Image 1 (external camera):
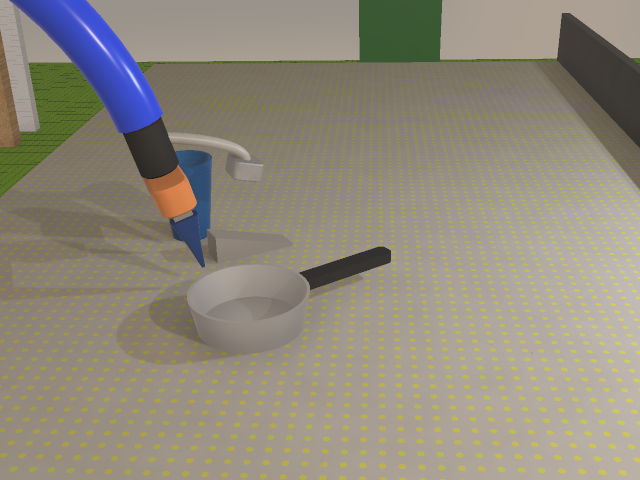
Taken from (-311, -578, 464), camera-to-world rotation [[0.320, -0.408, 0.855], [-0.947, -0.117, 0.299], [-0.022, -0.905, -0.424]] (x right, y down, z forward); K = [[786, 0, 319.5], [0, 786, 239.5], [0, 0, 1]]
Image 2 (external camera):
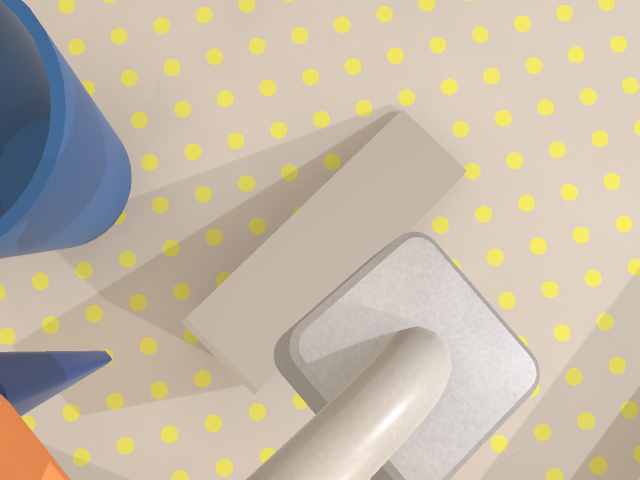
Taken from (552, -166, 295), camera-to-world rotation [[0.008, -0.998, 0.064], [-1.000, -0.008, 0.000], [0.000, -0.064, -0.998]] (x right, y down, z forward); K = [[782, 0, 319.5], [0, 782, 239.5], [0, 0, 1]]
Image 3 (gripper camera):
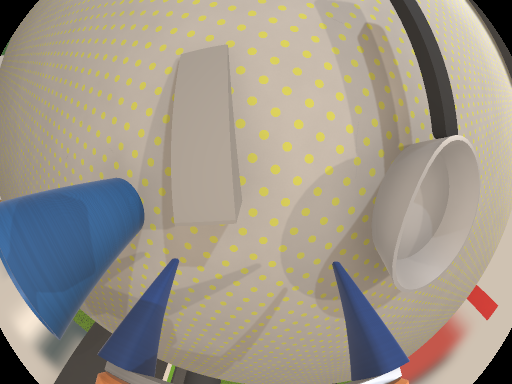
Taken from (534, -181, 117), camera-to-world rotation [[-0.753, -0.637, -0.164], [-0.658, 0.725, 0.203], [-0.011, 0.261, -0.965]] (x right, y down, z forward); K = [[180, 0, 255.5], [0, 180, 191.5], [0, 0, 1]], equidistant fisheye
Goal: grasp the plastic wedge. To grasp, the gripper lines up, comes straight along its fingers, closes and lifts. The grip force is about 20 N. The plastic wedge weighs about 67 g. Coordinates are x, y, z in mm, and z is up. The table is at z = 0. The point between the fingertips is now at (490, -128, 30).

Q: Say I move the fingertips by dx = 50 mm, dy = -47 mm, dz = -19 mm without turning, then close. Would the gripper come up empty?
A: No

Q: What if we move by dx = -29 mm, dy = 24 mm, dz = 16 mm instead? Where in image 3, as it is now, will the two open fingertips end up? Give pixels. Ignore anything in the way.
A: (191, 315) and (334, 315)

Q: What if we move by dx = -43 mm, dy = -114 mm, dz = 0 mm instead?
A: (362, 170) and (448, 180)

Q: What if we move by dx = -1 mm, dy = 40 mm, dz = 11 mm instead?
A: (152, 296) and (291, 310)

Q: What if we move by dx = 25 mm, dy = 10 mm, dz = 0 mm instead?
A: (143, 244) and (295, 255)
